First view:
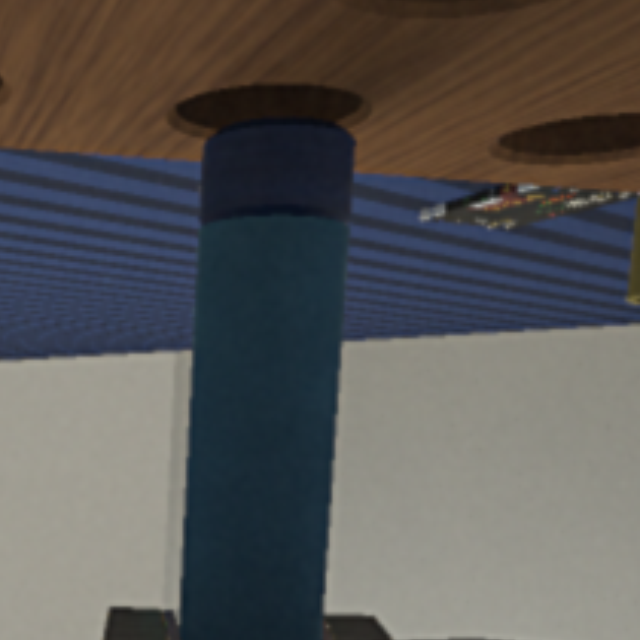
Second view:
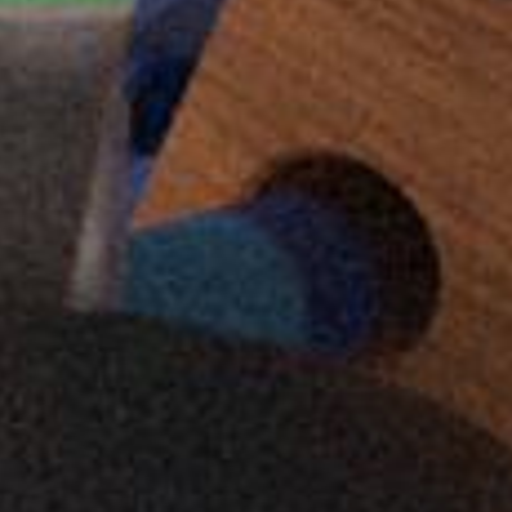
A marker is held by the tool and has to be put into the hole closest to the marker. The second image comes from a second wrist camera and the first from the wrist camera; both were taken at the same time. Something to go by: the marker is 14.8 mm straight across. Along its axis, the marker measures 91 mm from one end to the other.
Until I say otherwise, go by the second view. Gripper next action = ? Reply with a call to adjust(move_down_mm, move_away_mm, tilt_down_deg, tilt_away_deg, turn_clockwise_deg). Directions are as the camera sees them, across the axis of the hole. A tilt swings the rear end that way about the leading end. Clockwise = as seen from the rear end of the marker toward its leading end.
adjust(-0.8, -1.1, 0, 0, 0)
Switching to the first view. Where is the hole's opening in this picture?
(266, 116)
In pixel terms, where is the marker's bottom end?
(278, 135)
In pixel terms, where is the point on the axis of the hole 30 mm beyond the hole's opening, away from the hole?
(249, 421)
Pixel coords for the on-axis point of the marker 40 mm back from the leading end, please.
(254, 535)
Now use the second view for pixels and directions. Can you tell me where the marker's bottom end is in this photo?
(305, 275)
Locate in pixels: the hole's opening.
(327, 259)
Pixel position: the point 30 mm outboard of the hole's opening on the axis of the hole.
(45, 333)
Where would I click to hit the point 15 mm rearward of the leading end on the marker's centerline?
(169, 311)
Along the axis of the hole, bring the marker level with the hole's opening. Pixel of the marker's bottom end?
(320, 271)
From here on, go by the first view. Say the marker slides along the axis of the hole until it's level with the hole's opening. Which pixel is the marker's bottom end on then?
(279, 117)
